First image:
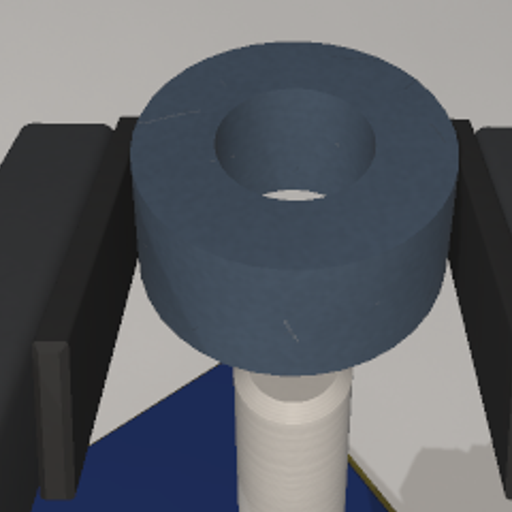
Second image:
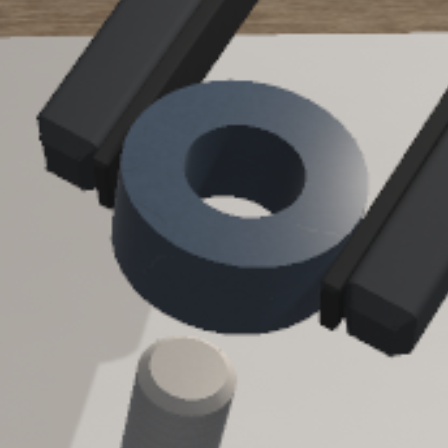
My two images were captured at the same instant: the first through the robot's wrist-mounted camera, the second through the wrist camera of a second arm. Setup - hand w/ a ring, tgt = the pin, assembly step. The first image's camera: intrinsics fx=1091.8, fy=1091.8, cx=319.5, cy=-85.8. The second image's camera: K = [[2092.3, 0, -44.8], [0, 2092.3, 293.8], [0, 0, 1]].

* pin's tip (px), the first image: (293, 360)
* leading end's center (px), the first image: (293, 245)
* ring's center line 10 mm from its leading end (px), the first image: (294, 163)
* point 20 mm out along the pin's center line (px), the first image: (295, 227)
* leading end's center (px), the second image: (229, 241)
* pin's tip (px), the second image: (188, 368)
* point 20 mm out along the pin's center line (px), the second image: (213, 264)
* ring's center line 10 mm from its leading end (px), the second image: (241, 185)
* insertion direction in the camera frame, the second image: [-0.06, 0.63, 0.78]
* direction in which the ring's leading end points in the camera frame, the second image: [-0.03, 0.61, 0.79]
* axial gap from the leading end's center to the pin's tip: 21.3 mm
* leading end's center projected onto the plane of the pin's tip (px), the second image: (202, 352)
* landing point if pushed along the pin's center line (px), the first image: (291, 388)
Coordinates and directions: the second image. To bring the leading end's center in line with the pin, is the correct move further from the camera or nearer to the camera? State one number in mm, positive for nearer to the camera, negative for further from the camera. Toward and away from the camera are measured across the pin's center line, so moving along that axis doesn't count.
2.9
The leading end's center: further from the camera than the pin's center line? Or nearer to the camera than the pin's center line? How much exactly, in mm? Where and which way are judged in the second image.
further, 2.9 mm
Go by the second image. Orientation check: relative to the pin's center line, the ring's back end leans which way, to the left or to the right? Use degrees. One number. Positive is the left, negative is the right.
1
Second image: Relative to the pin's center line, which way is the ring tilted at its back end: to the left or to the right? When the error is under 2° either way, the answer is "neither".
neither
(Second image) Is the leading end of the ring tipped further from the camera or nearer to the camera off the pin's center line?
further
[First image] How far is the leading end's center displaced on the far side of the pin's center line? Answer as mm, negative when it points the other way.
-3.2
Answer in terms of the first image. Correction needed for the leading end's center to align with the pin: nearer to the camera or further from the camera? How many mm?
further, 3.2 mm
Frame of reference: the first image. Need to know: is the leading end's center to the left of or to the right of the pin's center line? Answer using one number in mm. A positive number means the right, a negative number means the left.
-0.1
